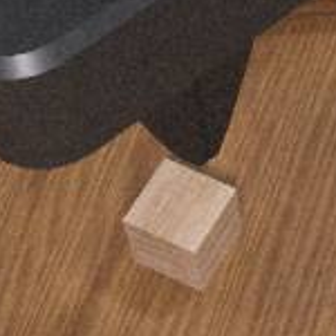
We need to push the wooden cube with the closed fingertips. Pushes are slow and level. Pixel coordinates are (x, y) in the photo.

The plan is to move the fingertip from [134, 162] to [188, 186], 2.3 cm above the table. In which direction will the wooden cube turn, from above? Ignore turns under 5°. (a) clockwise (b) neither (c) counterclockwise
a
